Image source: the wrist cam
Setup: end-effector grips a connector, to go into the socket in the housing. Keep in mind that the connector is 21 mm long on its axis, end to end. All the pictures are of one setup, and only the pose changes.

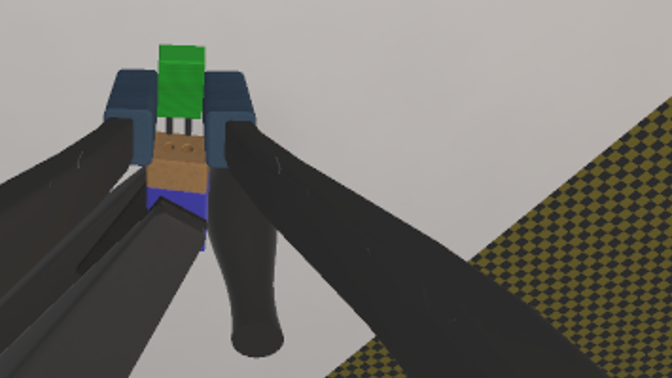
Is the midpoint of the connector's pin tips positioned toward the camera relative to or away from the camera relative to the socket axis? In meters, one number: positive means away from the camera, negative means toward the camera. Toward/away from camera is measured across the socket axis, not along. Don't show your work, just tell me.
0.0001

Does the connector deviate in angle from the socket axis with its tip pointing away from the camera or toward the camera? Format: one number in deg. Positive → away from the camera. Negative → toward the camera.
6.0

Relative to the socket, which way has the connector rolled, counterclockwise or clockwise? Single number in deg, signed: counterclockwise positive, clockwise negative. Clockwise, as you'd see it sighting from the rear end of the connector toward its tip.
6.1

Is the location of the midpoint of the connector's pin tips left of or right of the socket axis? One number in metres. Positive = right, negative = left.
0.0000
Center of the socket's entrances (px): (178, 147)

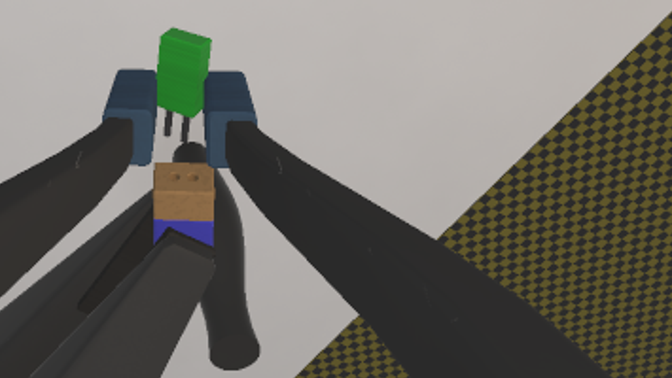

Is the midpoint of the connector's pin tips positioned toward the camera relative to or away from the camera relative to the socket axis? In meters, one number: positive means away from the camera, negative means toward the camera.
0.0003

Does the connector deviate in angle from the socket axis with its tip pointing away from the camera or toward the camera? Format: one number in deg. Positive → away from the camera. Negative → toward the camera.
-11.6

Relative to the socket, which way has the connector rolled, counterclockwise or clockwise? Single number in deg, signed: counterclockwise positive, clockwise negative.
-26.2

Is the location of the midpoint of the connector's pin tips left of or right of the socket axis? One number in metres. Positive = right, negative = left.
-0.0015
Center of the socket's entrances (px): (183, 176)

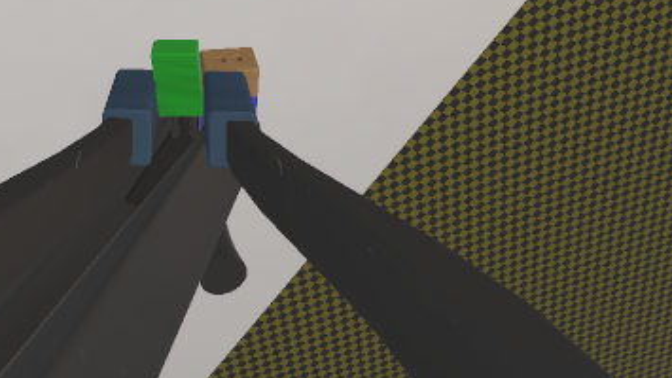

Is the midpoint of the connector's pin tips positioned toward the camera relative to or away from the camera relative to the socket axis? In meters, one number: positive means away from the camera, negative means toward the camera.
-0.0242

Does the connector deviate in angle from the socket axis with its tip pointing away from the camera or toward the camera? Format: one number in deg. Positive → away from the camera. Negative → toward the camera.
-0.3

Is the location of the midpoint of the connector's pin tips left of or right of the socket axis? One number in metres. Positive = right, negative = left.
-0.0083
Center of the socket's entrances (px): (229, 58)

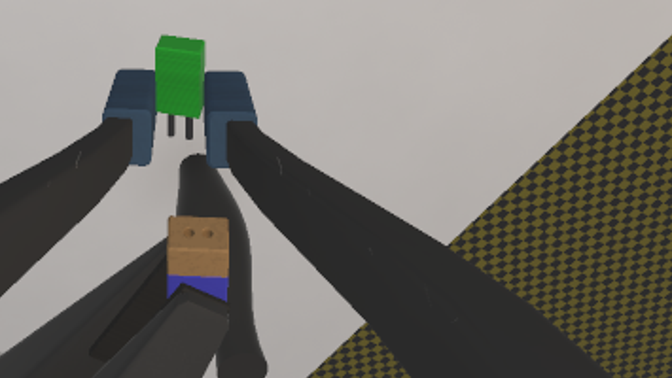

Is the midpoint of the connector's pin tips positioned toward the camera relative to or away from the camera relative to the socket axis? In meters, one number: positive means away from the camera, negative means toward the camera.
0.0076

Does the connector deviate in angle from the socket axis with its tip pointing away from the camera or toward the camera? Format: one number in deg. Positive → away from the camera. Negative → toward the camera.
-3.6

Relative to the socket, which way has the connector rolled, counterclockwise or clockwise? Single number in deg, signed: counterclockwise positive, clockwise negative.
-11.8

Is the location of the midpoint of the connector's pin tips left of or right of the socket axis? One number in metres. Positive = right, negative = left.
-0.0036
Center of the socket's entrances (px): (198, 232)

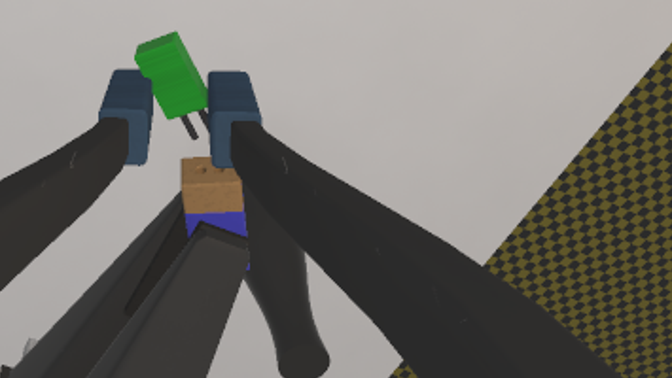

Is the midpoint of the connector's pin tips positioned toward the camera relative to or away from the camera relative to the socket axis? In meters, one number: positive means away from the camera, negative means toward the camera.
-0.0029

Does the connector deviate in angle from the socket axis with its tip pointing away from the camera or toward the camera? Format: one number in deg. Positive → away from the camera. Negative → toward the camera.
-8.9

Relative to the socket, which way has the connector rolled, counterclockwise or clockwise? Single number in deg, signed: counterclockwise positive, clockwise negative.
-3.0

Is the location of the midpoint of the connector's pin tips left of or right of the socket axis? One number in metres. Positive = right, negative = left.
-0.0003
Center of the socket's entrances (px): (209, 169)

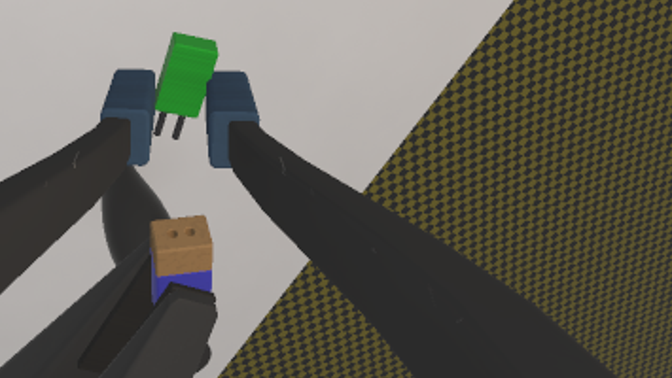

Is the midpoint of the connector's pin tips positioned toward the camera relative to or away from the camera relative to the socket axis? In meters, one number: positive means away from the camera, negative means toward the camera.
0.0010

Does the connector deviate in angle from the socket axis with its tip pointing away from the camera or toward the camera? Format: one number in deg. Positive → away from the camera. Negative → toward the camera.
-7.6

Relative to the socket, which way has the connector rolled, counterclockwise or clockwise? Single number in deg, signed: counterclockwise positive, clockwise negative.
-7.8

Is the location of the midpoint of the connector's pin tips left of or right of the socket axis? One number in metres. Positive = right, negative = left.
-0.0029
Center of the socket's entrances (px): (181, 232)

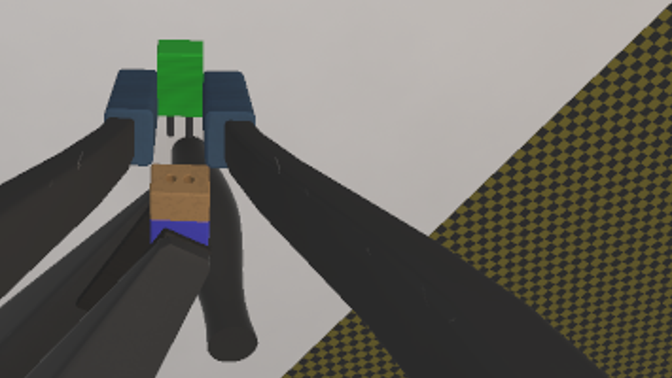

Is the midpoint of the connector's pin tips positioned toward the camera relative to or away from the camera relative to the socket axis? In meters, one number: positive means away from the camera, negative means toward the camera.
0.0000

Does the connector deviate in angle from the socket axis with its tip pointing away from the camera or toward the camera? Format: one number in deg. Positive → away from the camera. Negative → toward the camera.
0.0

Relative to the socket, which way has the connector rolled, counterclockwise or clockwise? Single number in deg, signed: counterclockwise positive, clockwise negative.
0.0

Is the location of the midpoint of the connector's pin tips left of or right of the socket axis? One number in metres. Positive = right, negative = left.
0.0000
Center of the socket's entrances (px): (179, 178)

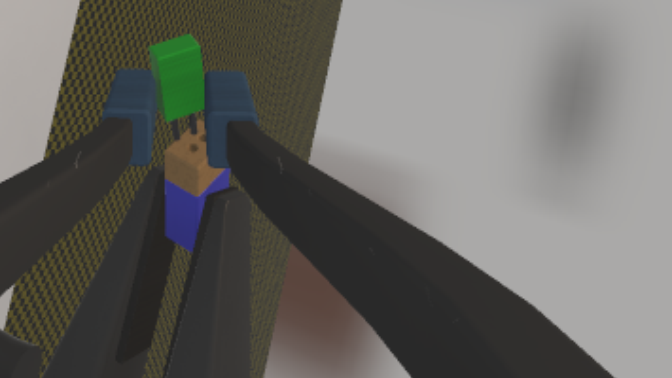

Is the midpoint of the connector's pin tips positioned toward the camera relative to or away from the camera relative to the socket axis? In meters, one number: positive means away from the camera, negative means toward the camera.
-0.0027

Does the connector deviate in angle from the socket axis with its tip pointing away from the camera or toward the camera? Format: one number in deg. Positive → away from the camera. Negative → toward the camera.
-1.3

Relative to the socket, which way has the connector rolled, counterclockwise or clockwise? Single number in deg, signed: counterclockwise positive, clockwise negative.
-30.5

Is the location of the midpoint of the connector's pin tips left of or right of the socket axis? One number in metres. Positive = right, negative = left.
-0.0024
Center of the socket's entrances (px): (198, 142)
